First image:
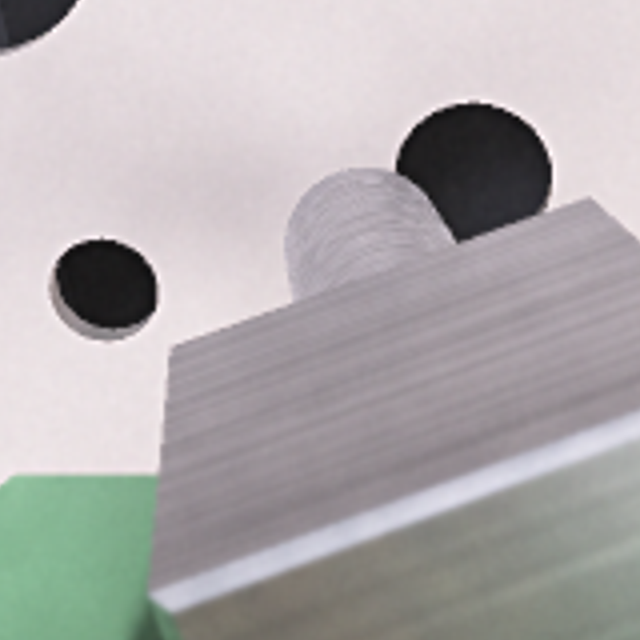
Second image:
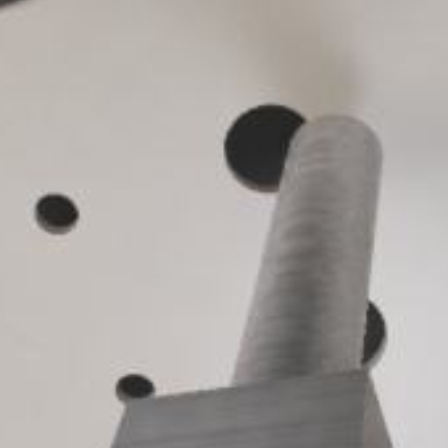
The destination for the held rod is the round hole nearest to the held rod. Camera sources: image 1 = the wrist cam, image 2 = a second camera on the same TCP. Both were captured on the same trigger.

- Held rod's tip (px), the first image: x=364, y=245
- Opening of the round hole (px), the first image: x=473, y=179
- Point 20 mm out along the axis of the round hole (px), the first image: x=463, y=287
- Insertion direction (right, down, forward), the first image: [0.00, -0.27, 0.96]
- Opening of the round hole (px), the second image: x=270, y=150
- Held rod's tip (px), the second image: x=335, y=157
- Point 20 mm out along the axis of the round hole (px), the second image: x=275, y=222
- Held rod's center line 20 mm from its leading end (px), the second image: x=316, y=264
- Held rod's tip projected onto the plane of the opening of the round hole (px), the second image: x=330, y=133
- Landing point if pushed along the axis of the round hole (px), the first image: x=373, y=207
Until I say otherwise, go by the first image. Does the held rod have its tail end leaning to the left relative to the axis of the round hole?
No
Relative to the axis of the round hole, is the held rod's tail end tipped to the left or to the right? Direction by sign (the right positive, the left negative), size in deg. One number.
+8
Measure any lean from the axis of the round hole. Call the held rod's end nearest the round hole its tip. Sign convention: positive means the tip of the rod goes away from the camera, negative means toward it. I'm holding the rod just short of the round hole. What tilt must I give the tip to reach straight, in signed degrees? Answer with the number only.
-10
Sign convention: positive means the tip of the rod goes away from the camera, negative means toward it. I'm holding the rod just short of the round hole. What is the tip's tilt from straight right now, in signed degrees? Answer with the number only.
10
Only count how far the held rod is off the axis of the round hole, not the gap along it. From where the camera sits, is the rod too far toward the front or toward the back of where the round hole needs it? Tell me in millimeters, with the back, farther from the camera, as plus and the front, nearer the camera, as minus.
+3 mm
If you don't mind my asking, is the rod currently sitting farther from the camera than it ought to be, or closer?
farther
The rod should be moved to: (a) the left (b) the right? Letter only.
b
